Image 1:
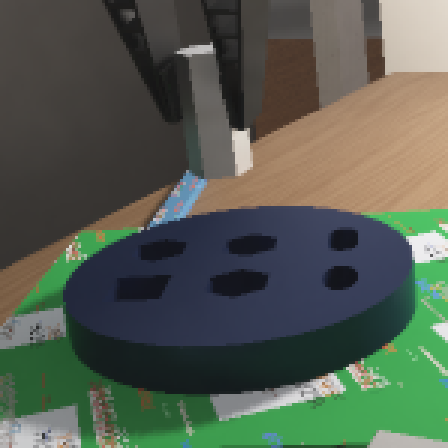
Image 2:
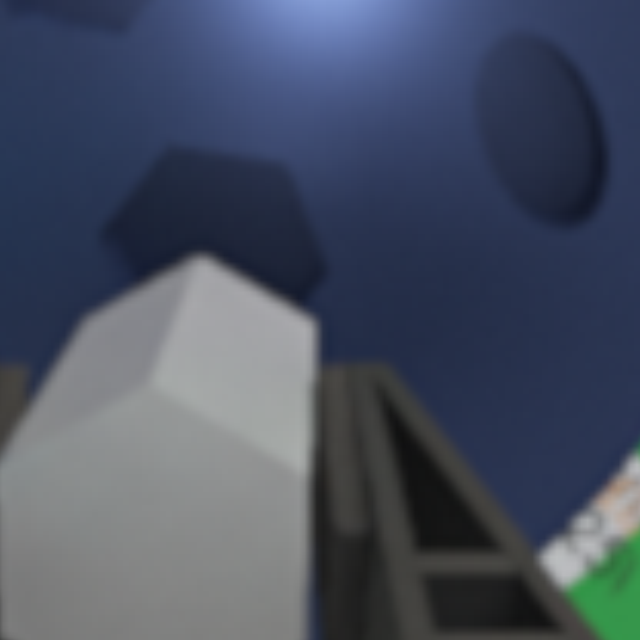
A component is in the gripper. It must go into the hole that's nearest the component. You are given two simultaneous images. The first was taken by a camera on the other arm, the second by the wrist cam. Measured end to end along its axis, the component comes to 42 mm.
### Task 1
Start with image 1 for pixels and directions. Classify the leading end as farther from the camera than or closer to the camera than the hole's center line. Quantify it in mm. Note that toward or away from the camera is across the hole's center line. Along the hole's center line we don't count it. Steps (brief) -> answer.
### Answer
Leading end at (221, 170), hole at (237, 282)
Gap along the axis ≈ 42.3 mm
Pushed straight in, it lands at (236, 287)
Its miss has a component of 4.4 px closer to the camera
Scale that way ≈ 1.15 px/mm
Offset = 4.4 / 1.15 = 3.8 mm
Final answer: 3.8 mm closer
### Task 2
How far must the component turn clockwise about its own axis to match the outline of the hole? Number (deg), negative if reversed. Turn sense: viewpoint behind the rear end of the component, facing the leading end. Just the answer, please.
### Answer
-22
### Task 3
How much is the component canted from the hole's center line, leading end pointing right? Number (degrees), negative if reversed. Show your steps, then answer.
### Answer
Leading end at (221, 170)
30 mm back along its center line: (210, 84)
If it were straight, that would be at (210, 84)
The difference has a component of 0.3 px left
At about 3.05 px/mm, that's 0.3 / 3.05 = 0.1 mm
Its rear end leans asin(0.1 / 30) = 0° that way
Final answer: 0
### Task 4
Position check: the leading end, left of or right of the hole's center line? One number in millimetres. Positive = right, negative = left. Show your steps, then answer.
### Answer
Leading end at (221, 170), hole at (237, 282)
Gap along the axis ≈ 42.3 mm
Pushed straight in, it lands at (236, 287)
Its miss has a component of 1.8 px left
Scale that way ≈ 2.88 px/mm
Offset = 1.8 / 2.88 = 0.6 mm
Final answer: -0.6
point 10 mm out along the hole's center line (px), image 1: (234, 255)
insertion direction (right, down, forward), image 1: [0.12, 0.97, 0.22]
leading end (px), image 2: (199, 384)
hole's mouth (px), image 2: (213, 253)
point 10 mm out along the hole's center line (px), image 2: (206, 270)
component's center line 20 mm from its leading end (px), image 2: (180, 453)
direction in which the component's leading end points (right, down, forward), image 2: [0.08, -0.31, 0.95]
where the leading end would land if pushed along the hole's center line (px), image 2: (227, 288)
